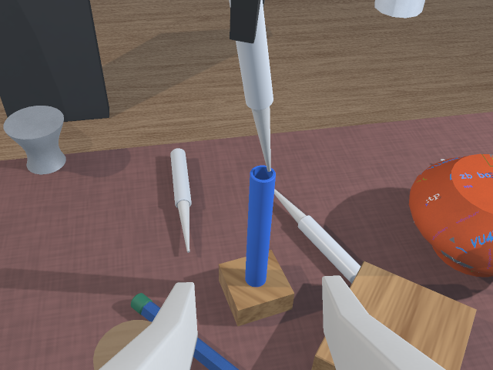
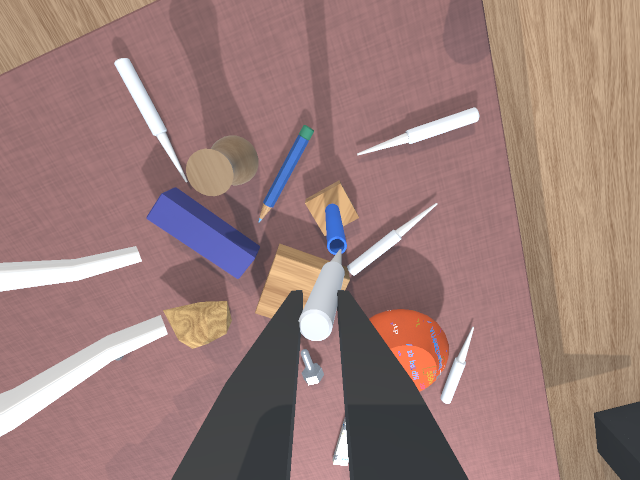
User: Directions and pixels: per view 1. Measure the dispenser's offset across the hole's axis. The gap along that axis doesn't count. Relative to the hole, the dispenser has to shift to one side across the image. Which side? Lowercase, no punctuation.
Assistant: left

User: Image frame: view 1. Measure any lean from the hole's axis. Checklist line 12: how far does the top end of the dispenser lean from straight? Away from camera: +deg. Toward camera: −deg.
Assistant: -8°

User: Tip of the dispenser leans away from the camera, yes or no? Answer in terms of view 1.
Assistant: Yes

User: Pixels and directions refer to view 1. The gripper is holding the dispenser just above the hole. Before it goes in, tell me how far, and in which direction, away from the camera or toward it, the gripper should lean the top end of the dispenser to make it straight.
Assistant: 8 degrees, away from the camera

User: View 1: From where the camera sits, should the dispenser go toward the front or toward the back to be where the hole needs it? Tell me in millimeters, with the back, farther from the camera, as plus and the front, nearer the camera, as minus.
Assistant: -2 mm

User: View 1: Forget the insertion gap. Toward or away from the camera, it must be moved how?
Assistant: Toward the camera

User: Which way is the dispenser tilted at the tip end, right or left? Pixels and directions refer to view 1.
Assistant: Right

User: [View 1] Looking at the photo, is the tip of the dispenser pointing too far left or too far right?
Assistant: It's pointing too far right.
